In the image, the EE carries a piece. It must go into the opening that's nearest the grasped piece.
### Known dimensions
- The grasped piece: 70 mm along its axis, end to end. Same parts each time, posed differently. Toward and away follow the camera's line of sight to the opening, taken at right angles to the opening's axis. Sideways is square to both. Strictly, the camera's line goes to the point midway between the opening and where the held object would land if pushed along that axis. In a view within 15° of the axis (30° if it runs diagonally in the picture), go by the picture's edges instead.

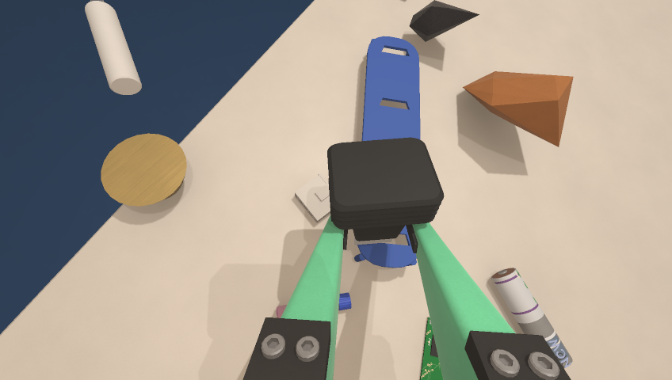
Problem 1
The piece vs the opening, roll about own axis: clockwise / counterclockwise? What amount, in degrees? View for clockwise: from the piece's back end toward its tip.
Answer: counterclockwise, 8 degrees

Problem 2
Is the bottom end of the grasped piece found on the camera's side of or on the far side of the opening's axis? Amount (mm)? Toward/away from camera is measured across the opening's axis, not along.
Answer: camera's side, 14.2 mm

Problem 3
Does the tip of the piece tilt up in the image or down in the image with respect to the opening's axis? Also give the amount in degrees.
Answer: down, 21 degrees
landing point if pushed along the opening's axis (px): [370, 239]

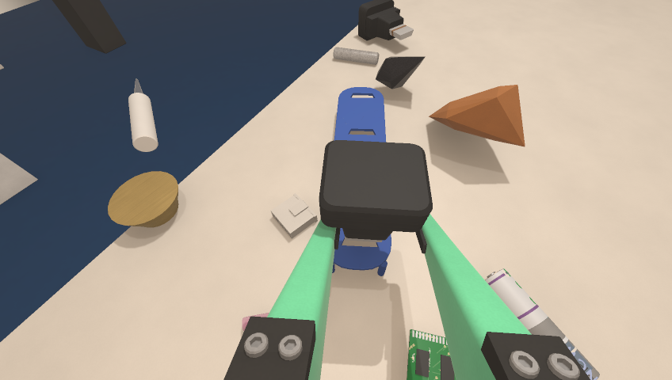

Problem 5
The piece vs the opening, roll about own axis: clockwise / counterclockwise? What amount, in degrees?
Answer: 0 degrees

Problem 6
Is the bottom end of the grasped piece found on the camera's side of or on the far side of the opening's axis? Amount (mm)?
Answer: far side, 1.1 mm

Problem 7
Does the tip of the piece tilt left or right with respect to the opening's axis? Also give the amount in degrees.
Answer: left, 2 degrees
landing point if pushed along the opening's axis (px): [362, 240]

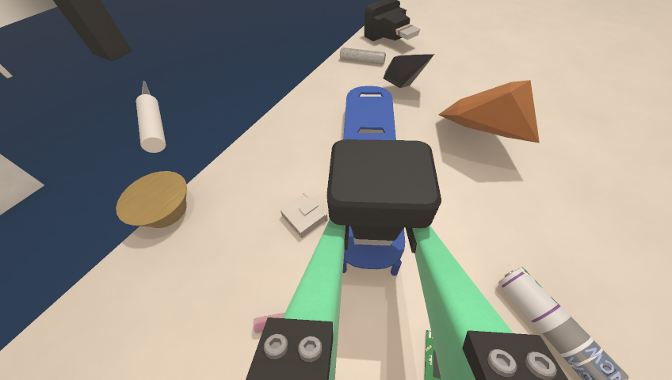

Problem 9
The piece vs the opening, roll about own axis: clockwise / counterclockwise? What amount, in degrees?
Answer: 0 degrees

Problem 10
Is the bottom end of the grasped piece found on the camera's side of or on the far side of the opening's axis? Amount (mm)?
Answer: 0.0 mm

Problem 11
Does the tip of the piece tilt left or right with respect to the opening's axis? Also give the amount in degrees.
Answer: 0 degrees
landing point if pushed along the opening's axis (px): [372, 239]

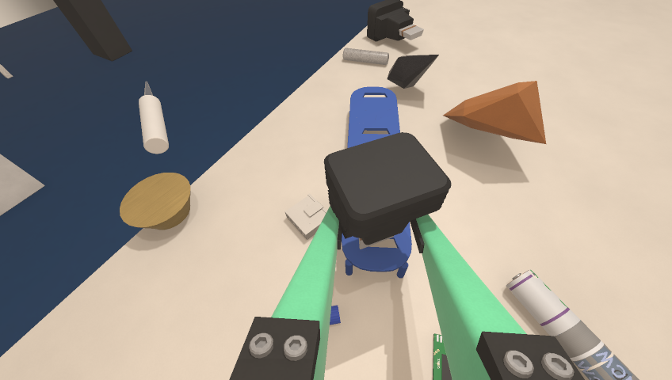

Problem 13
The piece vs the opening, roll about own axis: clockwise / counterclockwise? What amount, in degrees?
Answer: counterclockwise, 25 degrees

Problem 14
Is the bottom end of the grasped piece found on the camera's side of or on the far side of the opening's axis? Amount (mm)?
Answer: far side, 1.2 mm

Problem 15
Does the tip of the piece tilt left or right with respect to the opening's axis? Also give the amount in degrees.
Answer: 0 degrees
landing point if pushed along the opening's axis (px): [374, 239]

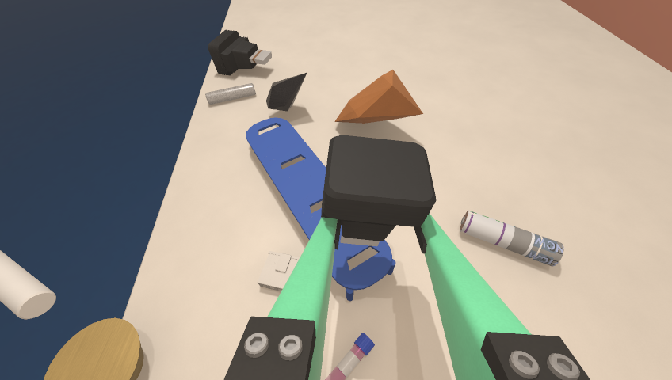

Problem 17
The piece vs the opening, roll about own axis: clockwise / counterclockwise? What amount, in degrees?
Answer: clockwise, 36 degrees

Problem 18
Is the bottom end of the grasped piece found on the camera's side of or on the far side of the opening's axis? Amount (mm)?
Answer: far side, 4.1 mm

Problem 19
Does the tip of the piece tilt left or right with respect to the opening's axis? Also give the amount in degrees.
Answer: left, 6 degrees
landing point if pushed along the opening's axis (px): [358, 250]

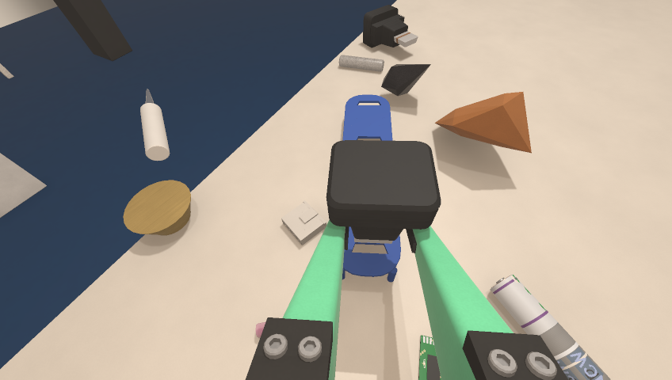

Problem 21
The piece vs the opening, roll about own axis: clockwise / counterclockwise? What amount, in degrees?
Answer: 0 degrees

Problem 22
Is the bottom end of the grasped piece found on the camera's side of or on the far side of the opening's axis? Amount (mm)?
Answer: far side, 1.8 mm

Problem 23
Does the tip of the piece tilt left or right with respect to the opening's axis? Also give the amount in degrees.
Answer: 0 degrees
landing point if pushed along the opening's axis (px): [371, 245]

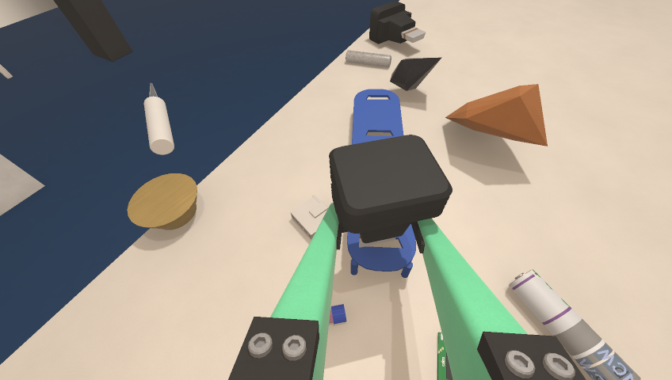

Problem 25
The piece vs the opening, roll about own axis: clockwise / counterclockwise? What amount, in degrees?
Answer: counterclockwise, 16 degrees

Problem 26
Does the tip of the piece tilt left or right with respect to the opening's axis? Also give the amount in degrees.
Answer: 0 degrees
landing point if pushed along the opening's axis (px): [375, 241]
